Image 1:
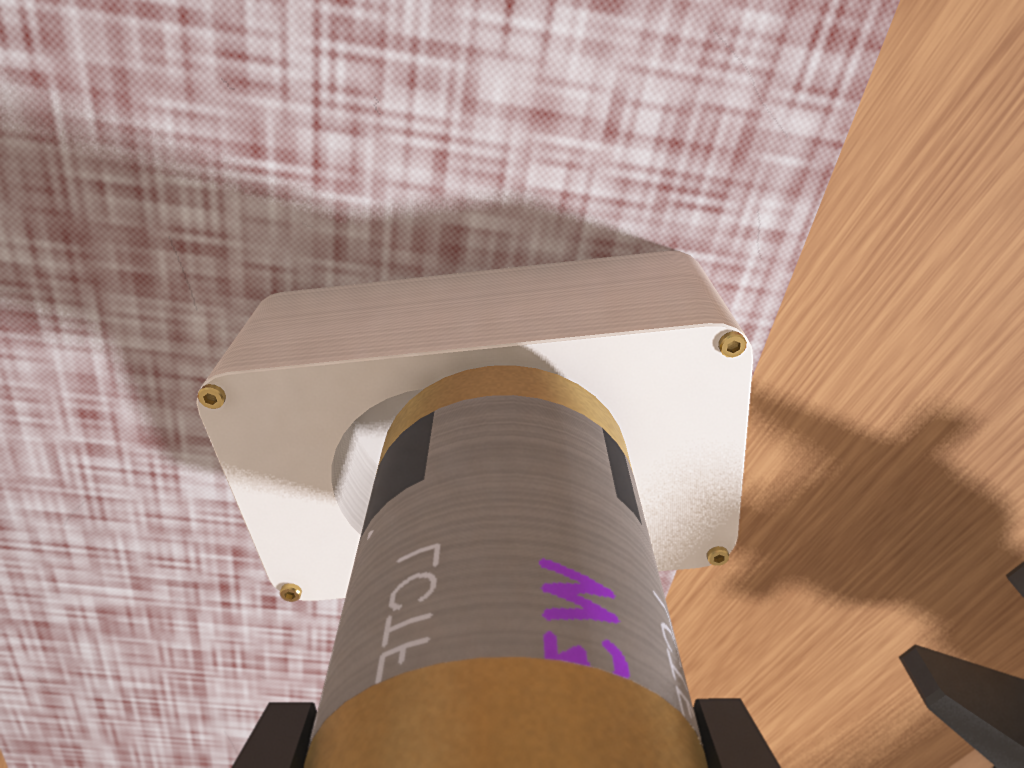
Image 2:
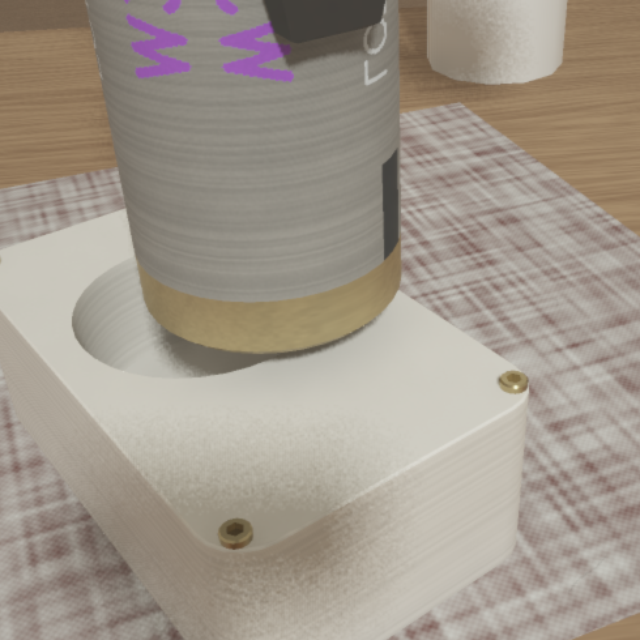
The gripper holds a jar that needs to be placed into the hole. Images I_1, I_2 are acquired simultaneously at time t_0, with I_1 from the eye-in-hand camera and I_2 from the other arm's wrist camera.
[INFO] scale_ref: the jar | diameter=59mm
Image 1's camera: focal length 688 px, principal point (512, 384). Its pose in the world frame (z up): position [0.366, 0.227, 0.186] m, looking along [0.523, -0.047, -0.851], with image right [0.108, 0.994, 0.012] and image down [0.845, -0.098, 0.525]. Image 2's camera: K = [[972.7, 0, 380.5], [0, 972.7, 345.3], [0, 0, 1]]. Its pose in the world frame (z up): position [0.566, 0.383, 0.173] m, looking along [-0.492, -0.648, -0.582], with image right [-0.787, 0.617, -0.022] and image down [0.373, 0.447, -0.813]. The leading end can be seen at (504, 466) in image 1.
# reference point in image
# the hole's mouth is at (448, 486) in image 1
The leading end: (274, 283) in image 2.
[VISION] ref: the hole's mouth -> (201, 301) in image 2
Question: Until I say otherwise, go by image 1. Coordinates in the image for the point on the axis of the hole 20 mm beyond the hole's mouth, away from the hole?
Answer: (443, 540)

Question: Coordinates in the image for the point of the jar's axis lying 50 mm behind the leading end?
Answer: (505, 639)

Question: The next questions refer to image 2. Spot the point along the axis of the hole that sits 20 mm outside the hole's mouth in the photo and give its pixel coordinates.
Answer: (190, 228)

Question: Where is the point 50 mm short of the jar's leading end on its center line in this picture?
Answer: (252, 72)

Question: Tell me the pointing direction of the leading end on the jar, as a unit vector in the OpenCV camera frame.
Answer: [0.02, 0.81, 0.58]

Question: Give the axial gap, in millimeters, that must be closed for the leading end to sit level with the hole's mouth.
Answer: 8.1 mm

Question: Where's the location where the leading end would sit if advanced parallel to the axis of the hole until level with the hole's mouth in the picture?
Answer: (276, 312)

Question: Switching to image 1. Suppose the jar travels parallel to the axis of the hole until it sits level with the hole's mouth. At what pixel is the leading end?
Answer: (504, 446)

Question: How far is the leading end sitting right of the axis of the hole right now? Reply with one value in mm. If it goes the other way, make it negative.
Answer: 13.7

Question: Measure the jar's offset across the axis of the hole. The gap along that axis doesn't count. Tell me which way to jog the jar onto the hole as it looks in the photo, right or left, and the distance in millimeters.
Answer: Left, 13.7 millimeters

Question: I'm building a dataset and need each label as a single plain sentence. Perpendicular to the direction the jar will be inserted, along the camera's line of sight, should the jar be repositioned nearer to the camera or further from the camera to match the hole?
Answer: It should be repositioned further from the camera.

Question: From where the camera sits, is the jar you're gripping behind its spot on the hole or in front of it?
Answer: In front
